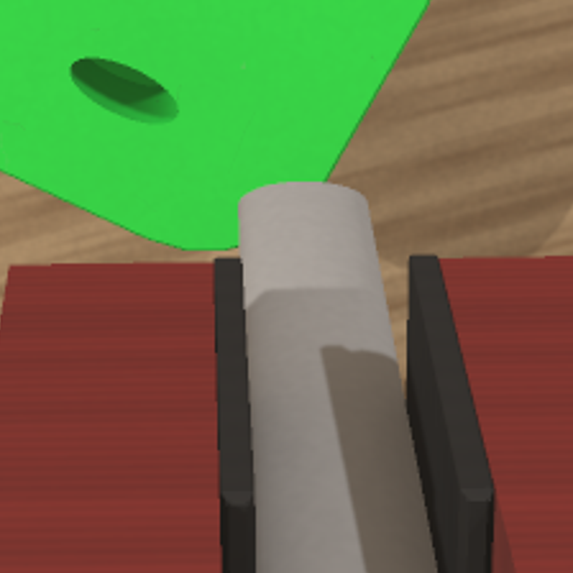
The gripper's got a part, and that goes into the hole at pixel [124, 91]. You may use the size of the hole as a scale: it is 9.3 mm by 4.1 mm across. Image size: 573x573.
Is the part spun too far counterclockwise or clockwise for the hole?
Counterclockwise

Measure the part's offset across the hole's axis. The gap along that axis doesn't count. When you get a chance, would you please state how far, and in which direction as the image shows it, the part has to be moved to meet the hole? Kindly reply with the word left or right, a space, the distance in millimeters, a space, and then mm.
left 12.7 mm

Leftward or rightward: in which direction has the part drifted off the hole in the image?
Rightward

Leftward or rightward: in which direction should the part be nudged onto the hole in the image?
Leftward
